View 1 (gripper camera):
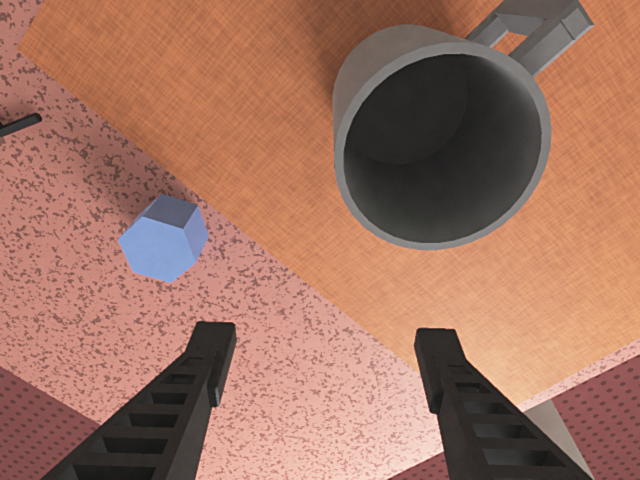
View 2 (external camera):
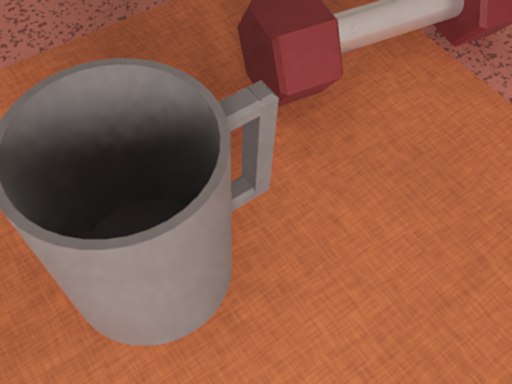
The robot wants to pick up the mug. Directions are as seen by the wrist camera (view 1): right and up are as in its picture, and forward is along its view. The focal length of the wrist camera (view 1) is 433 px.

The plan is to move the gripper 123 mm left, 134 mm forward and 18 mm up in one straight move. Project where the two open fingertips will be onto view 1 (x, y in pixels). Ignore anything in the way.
(74, 255) and (161, 257)

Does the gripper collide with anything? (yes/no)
no
